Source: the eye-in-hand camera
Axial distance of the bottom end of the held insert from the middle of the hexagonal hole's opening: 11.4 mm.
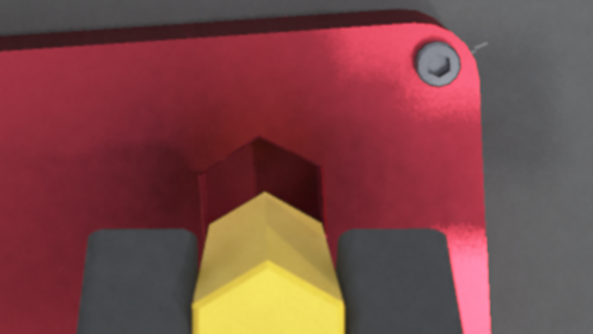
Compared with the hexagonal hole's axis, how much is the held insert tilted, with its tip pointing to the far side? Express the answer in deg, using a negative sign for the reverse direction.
7

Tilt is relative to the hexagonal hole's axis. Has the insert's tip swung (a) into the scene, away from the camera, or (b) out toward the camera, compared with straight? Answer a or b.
a

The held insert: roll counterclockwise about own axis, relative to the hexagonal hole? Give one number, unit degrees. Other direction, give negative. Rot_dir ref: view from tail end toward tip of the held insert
-3

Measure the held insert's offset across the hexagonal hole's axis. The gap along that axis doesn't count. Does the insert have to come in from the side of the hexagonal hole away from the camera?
Yes

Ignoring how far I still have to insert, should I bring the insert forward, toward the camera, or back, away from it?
I should bring it forward.

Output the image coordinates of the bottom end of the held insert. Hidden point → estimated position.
(265, 255)

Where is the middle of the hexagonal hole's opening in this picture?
(263, 205)

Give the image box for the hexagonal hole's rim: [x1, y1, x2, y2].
[201, 141, 324, 268]

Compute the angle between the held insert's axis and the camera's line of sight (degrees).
12

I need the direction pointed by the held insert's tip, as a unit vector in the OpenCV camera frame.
[0.02, 0.00, 1.00]

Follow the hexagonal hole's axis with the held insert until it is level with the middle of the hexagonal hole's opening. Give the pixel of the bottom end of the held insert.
(263, 226)

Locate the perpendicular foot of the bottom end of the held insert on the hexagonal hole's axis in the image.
(265, 233)
